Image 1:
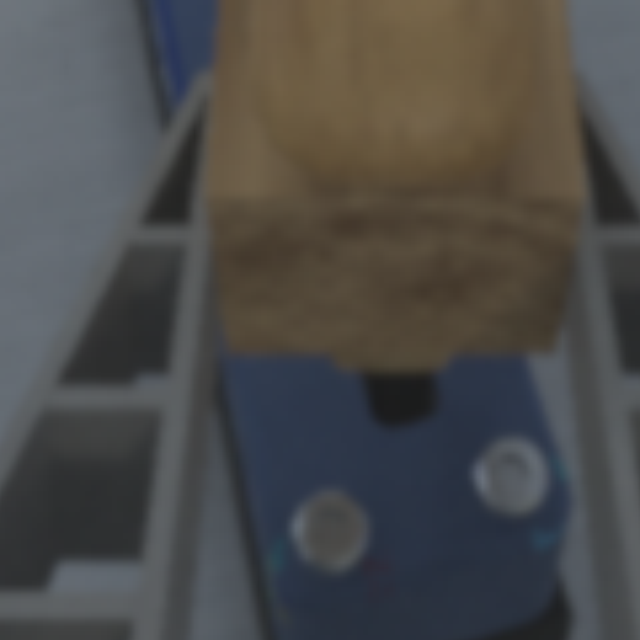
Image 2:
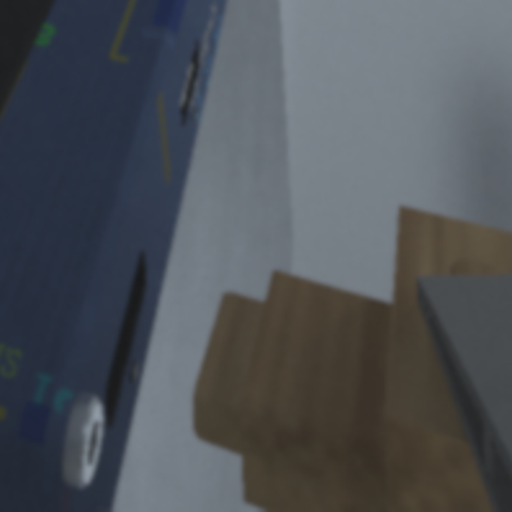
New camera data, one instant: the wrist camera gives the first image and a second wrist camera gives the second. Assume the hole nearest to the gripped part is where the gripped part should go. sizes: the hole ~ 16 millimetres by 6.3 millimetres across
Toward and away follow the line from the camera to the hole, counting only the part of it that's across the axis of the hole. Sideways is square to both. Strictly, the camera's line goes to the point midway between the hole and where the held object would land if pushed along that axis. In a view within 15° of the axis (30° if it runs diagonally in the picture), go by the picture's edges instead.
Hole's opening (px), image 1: (386, 338)
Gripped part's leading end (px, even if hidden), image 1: (389, 289)
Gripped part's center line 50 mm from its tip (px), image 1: (393, 8)
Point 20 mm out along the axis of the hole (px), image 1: (391, 234)
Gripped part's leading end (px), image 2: (210, 358)
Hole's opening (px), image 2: (127, 333)
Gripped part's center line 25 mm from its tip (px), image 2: (448, 439)
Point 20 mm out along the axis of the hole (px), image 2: (301, 384)
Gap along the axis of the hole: 9.9 mm
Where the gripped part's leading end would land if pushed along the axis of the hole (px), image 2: (127, 334)
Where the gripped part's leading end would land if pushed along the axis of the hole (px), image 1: (386, 338)
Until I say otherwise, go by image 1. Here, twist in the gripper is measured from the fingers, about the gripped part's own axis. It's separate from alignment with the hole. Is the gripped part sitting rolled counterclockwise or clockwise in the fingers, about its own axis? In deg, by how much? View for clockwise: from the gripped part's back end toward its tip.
0 deg
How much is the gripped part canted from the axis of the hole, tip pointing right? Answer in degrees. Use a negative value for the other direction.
1
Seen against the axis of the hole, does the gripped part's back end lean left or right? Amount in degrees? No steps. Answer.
Left, 1 deg
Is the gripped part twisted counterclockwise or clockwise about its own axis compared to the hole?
Clockwise
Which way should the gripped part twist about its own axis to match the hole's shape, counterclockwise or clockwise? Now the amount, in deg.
Counterclockwise, 16 deg
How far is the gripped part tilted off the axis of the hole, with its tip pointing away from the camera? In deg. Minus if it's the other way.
4
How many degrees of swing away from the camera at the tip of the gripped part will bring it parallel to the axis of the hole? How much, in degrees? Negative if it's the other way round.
-4
